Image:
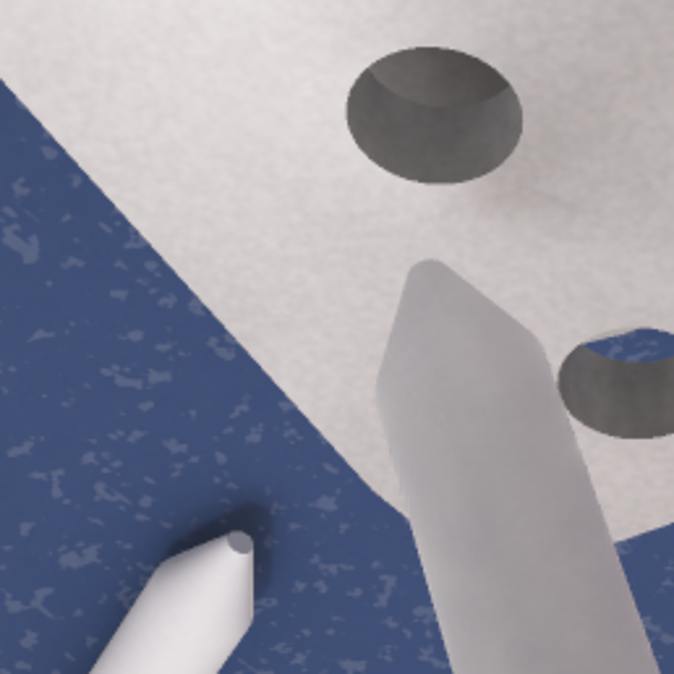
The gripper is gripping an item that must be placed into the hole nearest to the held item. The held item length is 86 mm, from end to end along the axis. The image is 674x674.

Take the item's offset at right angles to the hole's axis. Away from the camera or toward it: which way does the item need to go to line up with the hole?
toward
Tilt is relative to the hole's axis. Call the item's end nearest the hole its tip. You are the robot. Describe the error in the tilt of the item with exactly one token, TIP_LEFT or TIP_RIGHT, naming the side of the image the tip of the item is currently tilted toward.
TIP_LEFT
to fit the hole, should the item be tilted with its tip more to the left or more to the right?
right
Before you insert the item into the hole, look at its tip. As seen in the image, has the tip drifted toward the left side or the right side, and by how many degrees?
The left side, 16 degrees
